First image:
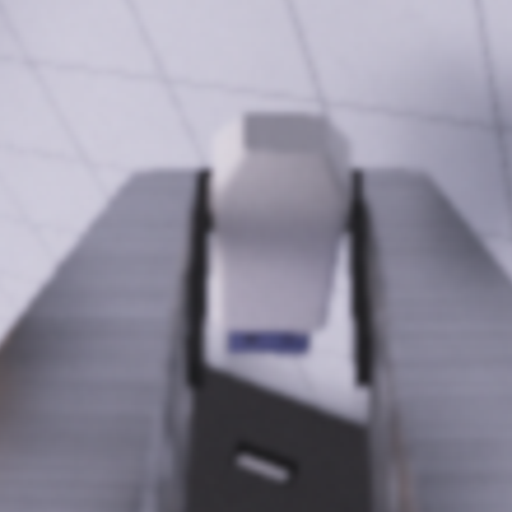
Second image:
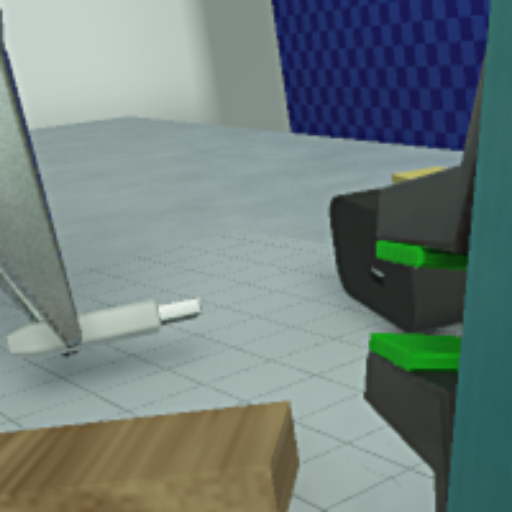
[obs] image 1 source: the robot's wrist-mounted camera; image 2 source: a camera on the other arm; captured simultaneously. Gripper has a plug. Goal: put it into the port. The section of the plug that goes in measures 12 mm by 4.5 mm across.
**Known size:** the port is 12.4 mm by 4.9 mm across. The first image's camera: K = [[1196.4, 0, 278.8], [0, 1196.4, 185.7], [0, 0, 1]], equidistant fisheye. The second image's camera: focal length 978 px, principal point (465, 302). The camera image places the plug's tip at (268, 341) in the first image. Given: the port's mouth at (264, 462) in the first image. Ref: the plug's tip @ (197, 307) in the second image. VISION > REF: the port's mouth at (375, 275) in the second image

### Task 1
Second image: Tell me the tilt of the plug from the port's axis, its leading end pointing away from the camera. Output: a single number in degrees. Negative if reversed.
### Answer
0
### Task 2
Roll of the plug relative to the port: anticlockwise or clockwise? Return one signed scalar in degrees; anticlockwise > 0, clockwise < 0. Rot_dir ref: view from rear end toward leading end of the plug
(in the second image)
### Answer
22
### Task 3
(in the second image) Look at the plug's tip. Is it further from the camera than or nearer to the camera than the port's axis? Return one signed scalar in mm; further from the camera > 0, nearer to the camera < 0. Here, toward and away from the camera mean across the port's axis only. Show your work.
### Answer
The second image: leading end at (197, 307), port at (375, 275)
The first image: leading end at (268, 341), port at (264, 462)
Let g be the gap along the axis, d the offset away from the second image's camera, and s the offset downward in the second image
s ≈ -1.4 mm
In the second image it looks 54.4 mm out along the axis: 0.95 g + 0.31 d = 54.4
In the first image it looks -1.2 mm across the axis (right is positive): 1.0 d + 0.04 s = -1.2
Solving: g = 57.6 mm, d = -1.1 mm
=> -1.1
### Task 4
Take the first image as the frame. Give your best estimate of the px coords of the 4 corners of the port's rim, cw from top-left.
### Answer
(239, 439), (300, 463), (290, 486), (229, 461)
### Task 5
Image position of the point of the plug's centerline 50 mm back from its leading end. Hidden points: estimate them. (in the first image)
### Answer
(284, 146)
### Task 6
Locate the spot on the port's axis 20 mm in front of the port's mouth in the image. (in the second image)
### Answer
(317, 287)
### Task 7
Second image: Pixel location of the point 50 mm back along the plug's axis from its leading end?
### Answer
(19, 344)
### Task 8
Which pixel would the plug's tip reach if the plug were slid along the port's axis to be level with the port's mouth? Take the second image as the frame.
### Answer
(376, 271)
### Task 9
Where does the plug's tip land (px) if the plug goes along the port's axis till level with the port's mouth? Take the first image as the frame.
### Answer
(257, 468)
